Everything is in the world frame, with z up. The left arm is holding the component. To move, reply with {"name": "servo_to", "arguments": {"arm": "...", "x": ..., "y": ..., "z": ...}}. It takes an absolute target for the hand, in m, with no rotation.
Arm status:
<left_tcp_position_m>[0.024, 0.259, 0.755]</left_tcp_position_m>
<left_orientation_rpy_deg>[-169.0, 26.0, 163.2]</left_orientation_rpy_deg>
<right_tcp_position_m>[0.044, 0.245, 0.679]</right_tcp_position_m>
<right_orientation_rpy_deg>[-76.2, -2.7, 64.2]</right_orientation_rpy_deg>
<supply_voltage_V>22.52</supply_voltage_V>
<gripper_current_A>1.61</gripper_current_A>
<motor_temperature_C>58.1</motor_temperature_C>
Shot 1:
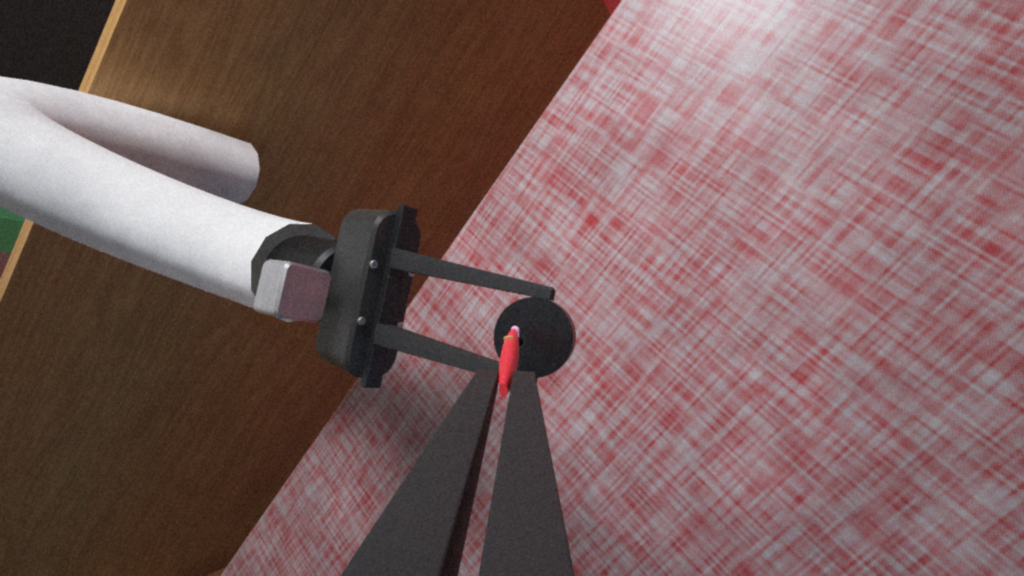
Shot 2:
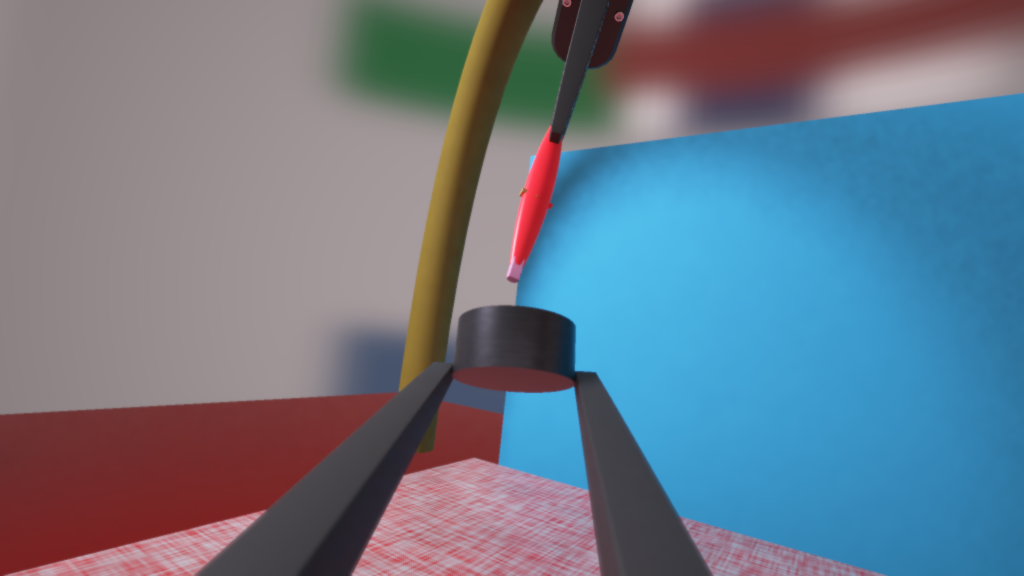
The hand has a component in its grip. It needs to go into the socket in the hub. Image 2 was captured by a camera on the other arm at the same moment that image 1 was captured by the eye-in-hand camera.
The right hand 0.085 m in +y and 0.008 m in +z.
{"name": "servo_to", "arguments": {"arm": "right", "x": 0.044, "y": 0.330, "z": 0.687}}
